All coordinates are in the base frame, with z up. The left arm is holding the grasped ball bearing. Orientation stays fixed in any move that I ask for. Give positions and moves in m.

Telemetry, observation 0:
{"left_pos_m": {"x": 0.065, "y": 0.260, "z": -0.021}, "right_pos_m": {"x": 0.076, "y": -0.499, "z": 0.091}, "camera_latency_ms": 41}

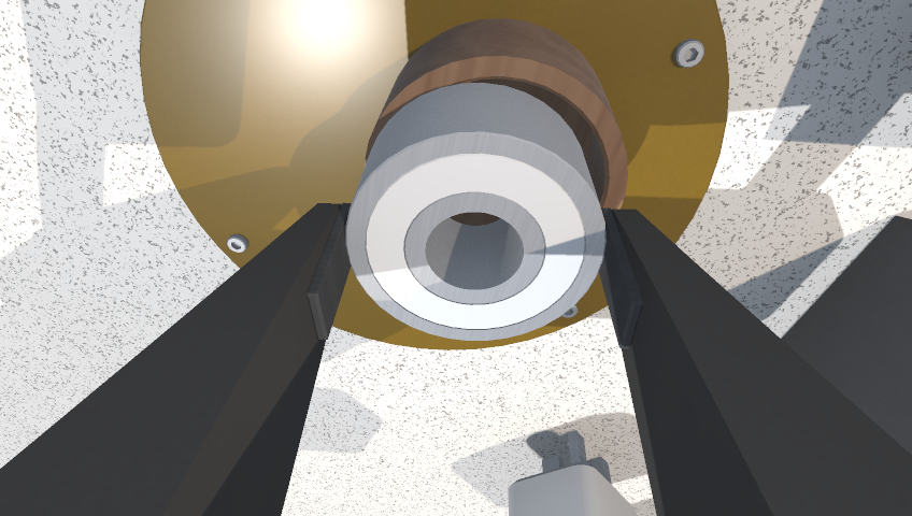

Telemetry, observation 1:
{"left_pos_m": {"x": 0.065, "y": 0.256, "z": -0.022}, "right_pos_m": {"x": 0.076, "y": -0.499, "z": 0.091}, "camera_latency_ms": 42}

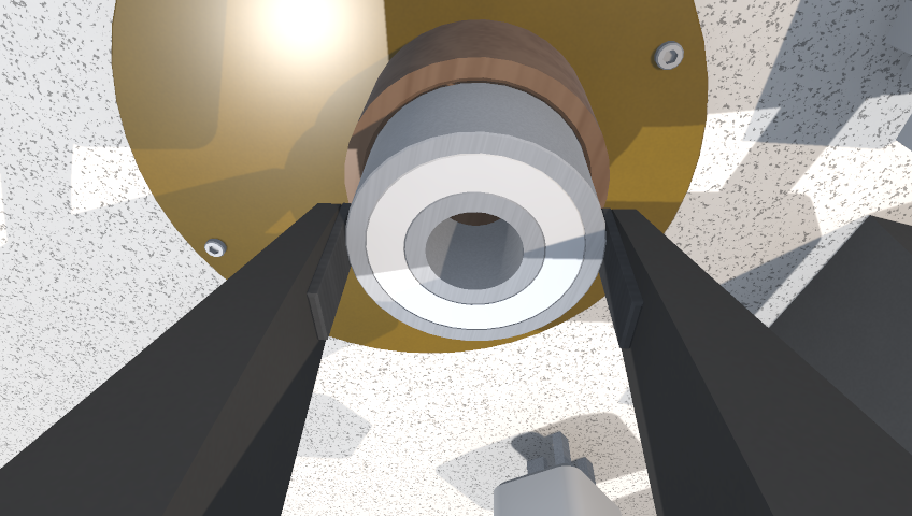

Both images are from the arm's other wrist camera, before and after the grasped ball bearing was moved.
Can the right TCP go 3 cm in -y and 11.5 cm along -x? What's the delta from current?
{"x": -0.115, "y": -0.030, "z": 0.000}
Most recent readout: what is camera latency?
42 ms
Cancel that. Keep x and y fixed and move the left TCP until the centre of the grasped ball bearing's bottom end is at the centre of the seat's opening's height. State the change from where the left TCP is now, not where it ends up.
{"x": 0.000, "y": 0.000, "z": 0.000}
